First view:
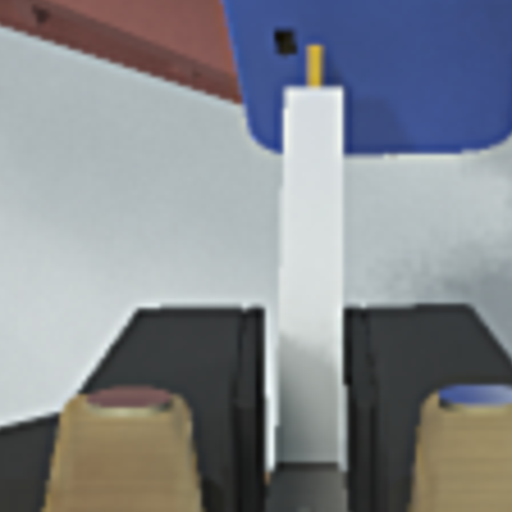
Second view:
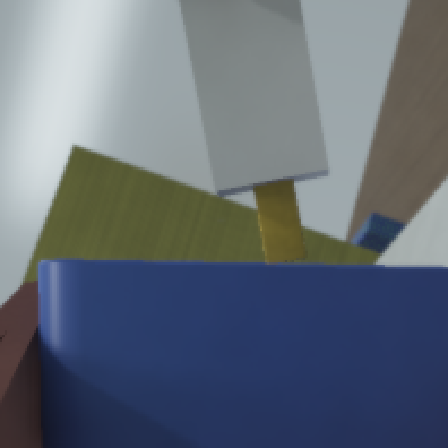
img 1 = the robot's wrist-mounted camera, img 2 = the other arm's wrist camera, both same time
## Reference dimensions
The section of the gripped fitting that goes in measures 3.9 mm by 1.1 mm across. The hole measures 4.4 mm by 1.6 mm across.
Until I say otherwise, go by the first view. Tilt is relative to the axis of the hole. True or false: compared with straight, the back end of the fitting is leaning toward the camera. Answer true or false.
true
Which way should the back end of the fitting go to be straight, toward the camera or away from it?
Away from the camera, by 11°.
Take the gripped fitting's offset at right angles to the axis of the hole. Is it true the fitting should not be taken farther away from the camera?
Yes
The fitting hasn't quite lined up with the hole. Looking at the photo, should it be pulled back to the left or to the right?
It should be pulled back to the left.
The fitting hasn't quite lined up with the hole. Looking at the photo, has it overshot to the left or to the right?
It has overshot to the right.
